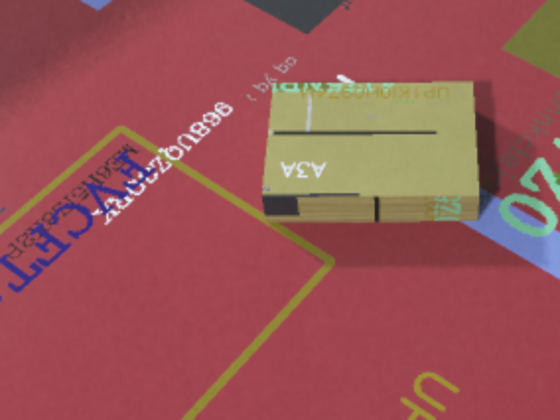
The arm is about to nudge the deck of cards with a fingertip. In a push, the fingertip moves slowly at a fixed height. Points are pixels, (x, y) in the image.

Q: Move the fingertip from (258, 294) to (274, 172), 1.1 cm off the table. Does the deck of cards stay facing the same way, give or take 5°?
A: No
